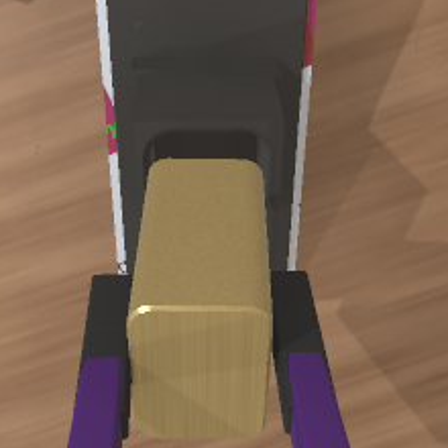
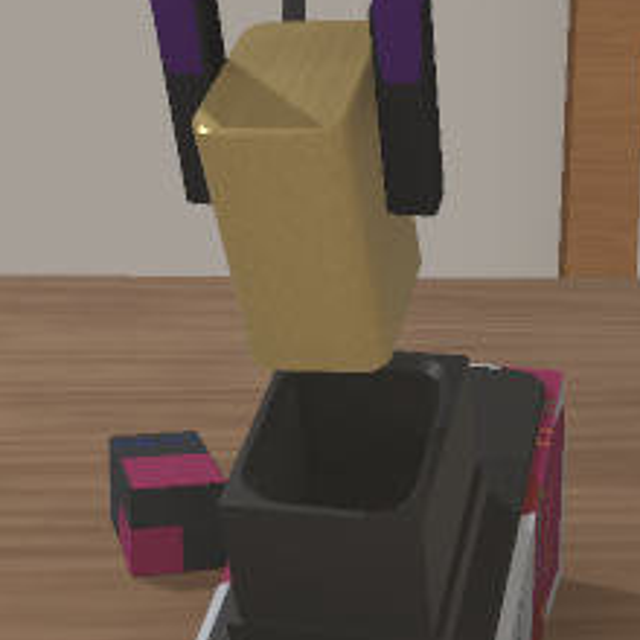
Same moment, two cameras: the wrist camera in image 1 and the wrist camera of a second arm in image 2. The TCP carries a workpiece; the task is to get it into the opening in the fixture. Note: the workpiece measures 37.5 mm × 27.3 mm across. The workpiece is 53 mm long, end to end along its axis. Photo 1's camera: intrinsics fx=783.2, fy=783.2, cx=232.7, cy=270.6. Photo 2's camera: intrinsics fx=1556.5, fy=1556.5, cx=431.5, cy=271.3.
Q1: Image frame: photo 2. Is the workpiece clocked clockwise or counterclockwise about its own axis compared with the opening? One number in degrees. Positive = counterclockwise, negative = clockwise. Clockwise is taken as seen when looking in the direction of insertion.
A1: 0

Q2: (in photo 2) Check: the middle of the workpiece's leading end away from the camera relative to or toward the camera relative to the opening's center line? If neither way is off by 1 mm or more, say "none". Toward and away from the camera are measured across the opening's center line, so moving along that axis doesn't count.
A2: Away

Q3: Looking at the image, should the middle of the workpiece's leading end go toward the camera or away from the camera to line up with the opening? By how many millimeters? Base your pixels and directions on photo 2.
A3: Toward, 8.2 mm

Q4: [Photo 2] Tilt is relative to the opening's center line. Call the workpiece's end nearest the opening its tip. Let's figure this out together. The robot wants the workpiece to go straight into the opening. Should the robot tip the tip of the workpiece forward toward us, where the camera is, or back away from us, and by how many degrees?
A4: Forward toward us, 2 degrees.

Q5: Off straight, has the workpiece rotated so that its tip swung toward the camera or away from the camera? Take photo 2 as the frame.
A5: Away from the camera

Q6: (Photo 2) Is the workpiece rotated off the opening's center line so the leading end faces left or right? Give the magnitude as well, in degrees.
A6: Right, 4°

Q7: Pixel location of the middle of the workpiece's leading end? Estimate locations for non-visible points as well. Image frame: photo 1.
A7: (205, 222)

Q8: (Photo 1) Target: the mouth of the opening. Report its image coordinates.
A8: (209, 202)

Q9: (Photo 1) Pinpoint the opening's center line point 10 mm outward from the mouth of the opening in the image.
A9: (210, 222)

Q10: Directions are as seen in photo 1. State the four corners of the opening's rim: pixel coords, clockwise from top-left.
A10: (149, 135), (269, 133), (262, 262), (155, 265)

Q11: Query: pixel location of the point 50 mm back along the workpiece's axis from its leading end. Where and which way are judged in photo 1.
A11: (200, 368)

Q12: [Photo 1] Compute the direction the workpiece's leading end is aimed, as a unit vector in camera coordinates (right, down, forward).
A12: [-0.01, -0.63, 0.78]

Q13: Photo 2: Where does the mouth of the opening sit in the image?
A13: (349, 426)

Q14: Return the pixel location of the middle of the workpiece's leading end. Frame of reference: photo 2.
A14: (339, 309)

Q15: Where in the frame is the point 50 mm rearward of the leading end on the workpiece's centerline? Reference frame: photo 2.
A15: (293, 87)

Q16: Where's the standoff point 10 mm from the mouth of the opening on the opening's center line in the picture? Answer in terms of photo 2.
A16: (344, 387)

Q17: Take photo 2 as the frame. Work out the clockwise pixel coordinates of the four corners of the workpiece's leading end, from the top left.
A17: (299, 252), (422, 254), (384, 373), (250, 369)

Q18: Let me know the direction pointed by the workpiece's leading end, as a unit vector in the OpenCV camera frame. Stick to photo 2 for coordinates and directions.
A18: [0.12, 0.79, 0.60]

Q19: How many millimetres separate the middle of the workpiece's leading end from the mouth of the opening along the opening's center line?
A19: 22.6 mm

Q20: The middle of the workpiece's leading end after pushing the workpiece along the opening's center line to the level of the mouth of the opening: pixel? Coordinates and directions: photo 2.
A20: (350, 399)

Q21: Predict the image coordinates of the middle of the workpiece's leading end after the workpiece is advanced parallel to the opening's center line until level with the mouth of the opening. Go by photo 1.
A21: (203, 177)

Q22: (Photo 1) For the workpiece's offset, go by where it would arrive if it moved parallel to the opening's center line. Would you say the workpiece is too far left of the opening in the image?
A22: Yes

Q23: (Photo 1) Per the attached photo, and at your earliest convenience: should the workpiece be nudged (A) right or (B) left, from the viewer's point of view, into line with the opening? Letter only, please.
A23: A

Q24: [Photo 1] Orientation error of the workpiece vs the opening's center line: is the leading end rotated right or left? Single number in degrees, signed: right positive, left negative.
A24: 3

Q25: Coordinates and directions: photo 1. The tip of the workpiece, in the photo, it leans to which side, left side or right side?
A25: right
